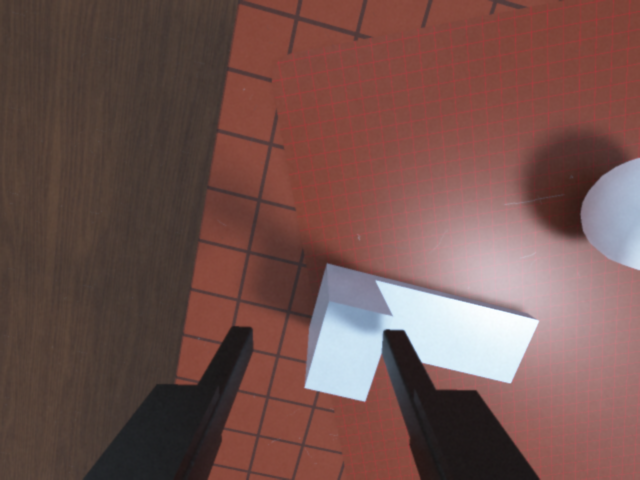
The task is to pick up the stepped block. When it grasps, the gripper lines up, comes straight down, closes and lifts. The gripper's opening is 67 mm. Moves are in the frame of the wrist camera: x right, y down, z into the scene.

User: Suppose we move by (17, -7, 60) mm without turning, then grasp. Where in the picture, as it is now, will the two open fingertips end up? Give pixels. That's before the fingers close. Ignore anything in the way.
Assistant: (295, 301) and (389, 303)

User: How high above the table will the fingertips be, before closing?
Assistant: 25 mm

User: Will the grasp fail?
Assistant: No
